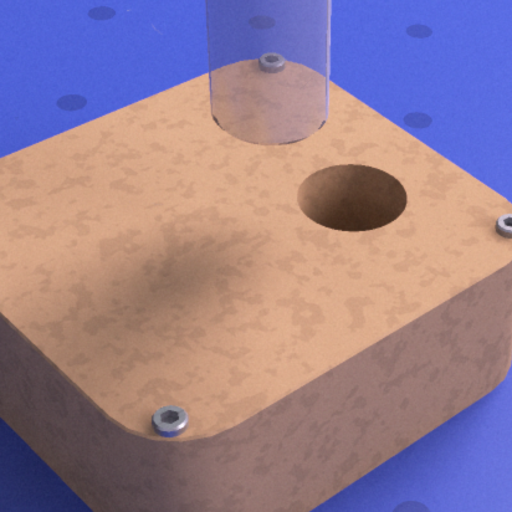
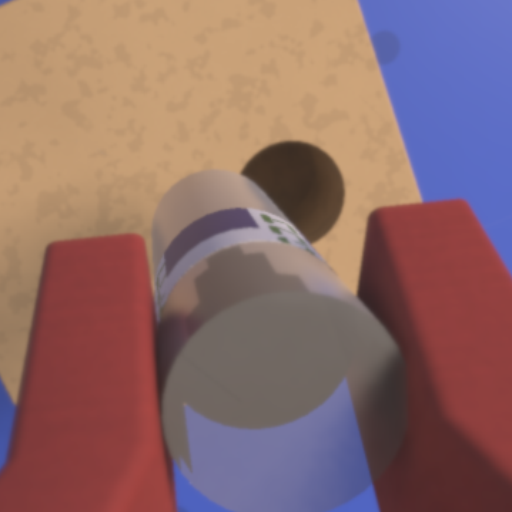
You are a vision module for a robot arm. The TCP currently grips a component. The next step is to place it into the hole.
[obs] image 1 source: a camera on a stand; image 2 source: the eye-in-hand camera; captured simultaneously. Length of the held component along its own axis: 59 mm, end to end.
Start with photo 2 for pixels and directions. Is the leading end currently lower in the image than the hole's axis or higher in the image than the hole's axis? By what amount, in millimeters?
lower, 1.4 mm

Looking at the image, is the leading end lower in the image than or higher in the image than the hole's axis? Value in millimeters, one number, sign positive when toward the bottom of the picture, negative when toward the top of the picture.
1.4

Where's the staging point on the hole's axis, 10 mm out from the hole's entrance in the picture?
(299, 208)

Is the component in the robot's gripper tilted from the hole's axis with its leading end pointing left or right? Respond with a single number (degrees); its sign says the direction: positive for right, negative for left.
-1

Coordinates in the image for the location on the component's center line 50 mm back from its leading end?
(267, 363)

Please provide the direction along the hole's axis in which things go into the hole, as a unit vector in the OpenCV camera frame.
[-0.01, -0.30, 0.95]

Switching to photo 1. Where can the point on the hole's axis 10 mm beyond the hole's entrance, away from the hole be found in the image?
(352, 145)

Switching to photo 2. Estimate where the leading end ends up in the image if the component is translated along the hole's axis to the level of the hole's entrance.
(206, 204)

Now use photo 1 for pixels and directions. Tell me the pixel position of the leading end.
(270, 115)

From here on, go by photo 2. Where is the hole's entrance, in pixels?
(289, 196)

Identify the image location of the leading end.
(213, 230)

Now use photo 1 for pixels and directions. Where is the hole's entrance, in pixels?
(352, 197)

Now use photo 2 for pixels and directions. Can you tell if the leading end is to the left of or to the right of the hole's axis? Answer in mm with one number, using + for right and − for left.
-13.3

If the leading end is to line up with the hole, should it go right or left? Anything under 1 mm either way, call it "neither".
right

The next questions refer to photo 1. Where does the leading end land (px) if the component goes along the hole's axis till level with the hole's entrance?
(274, 217)

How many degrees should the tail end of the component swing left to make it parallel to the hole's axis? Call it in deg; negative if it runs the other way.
1
